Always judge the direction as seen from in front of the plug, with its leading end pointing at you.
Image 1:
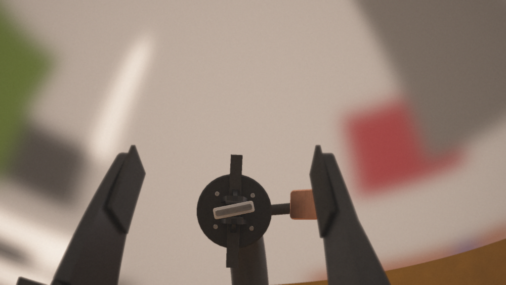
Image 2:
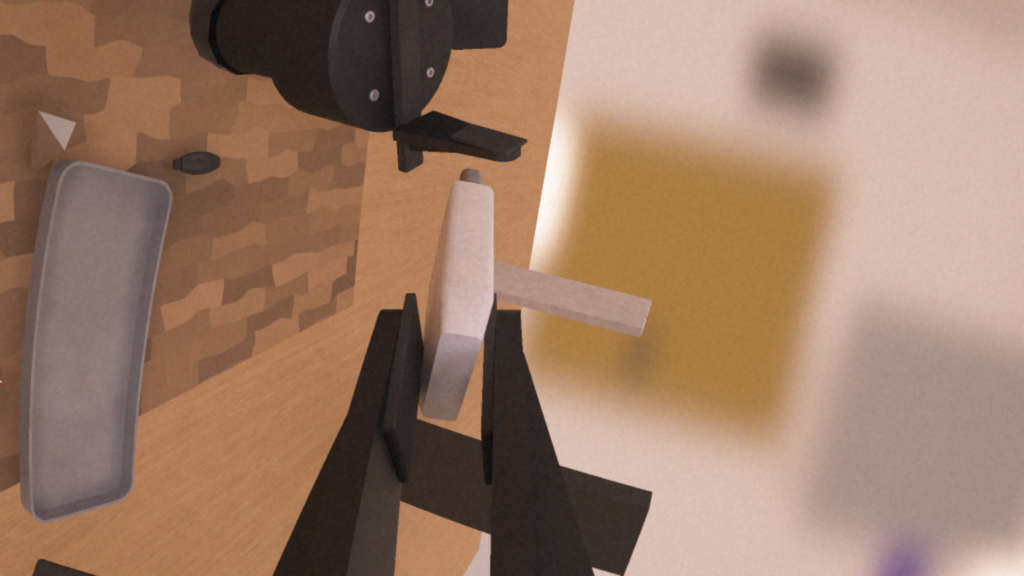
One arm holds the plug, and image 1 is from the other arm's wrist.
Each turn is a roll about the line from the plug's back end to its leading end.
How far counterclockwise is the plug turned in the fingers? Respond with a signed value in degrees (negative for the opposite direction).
14.1
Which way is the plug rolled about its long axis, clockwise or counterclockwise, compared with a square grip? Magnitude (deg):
counterclockwise, 14.1 degrees
